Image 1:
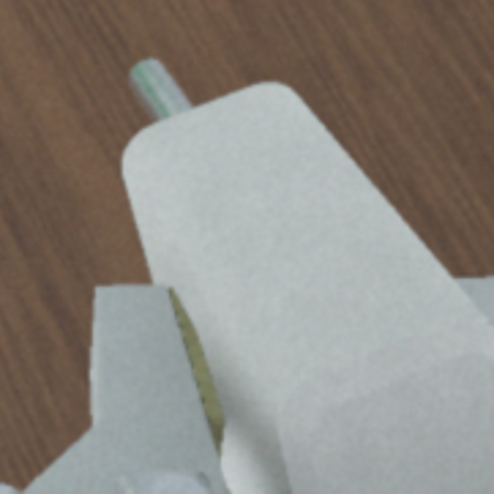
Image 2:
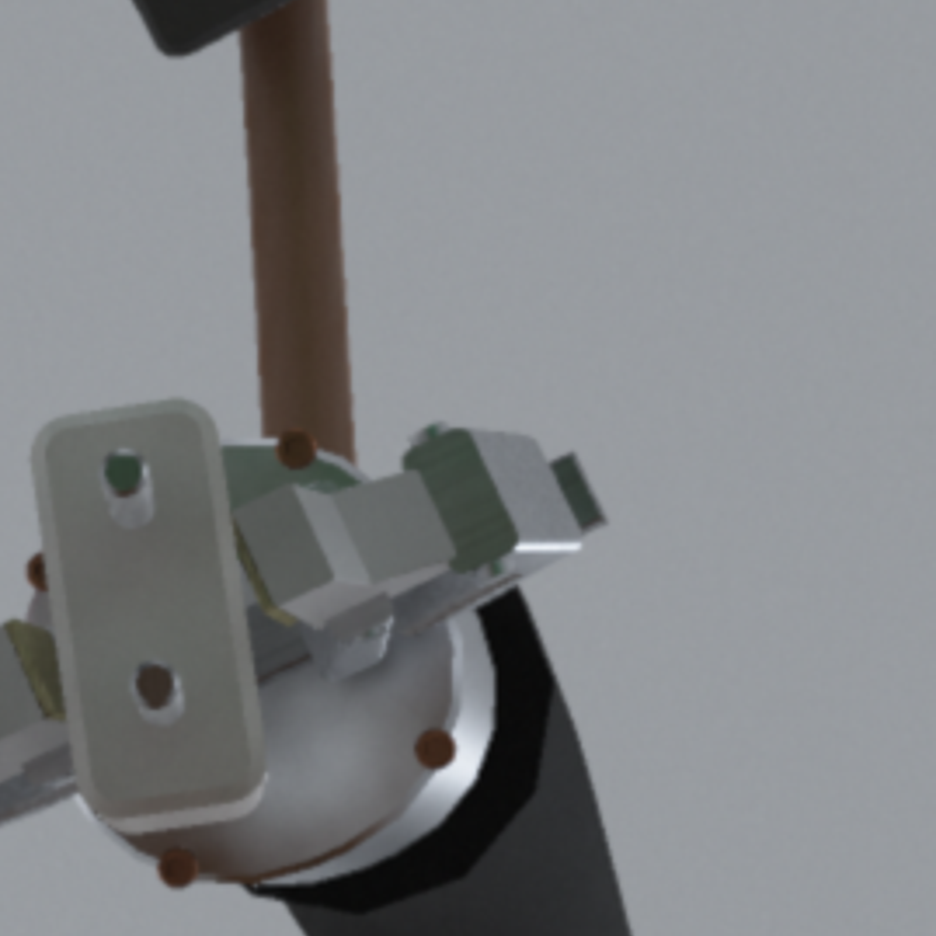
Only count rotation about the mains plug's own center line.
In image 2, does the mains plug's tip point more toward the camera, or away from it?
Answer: Toward
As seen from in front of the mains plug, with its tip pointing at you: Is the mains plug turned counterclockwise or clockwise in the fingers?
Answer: Clockwise
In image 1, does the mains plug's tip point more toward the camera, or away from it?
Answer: Away
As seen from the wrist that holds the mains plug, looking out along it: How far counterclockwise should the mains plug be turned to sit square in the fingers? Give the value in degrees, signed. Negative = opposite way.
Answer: -16
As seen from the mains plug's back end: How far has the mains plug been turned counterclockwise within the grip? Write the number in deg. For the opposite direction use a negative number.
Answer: 16
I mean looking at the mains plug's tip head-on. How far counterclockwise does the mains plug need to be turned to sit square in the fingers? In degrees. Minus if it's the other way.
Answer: 16
